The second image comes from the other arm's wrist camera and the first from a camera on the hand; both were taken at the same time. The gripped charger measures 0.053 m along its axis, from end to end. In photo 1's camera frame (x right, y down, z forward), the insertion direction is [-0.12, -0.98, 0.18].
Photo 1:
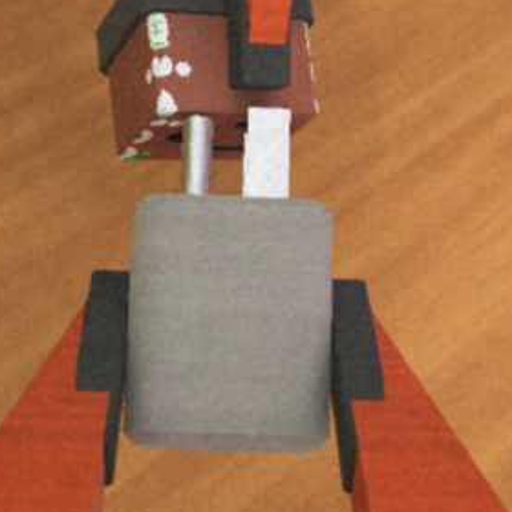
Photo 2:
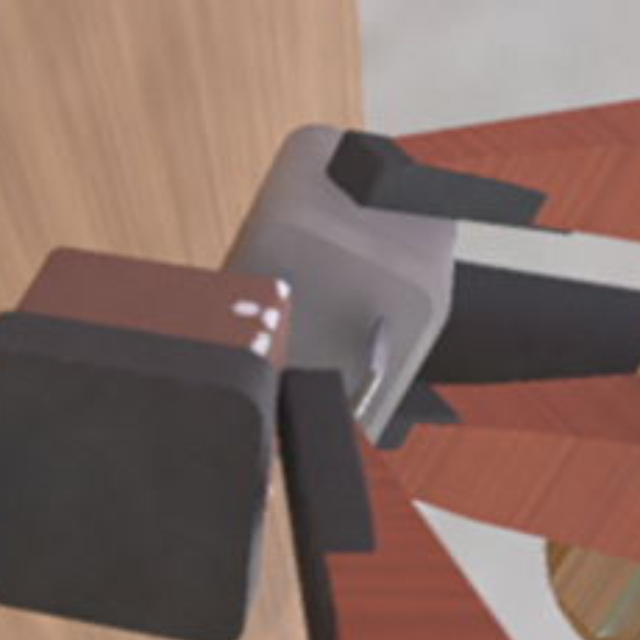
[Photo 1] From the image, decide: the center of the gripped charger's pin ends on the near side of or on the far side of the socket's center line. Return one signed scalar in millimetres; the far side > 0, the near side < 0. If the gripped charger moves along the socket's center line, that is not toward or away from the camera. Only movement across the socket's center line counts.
-13.9
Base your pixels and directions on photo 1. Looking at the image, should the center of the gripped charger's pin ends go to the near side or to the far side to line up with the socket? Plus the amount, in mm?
Far side, 13.9 mm
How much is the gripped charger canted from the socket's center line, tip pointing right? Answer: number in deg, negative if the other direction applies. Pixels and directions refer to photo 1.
+8.4
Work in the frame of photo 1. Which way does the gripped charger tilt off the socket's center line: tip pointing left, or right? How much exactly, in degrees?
Right, 8.4°
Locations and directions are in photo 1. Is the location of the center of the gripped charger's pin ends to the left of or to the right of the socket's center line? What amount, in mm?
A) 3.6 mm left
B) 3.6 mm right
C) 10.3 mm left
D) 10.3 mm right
B
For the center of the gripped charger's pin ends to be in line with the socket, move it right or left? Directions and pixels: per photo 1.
Left
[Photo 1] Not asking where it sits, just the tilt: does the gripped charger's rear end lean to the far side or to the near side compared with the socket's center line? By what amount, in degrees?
Near side, 1.1°
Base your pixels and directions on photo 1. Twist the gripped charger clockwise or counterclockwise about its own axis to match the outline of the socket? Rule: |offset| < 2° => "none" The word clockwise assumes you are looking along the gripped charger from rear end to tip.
Clockwise
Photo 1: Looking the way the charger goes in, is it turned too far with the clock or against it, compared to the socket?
Against it
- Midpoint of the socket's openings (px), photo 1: [215, 137]
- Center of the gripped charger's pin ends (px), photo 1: [234, 119]
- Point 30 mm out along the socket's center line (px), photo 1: [235, 307]
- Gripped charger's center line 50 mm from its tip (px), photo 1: [225, 432]
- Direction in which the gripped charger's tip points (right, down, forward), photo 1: [0.03, -0.98, 0.19]
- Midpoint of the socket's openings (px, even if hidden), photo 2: [163, 375]
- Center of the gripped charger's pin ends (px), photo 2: [291, 405]
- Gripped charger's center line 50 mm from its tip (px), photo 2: [334, 249]
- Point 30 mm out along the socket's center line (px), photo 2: [219, 248]
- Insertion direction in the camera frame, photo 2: [-0.24, 0.50, -0.83]
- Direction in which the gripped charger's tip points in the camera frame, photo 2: [-0.20, 0.39, -0.90]
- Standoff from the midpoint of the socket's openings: 1.7 mm
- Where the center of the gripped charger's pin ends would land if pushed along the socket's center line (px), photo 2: [288, 413]
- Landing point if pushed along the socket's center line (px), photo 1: [233, 109]
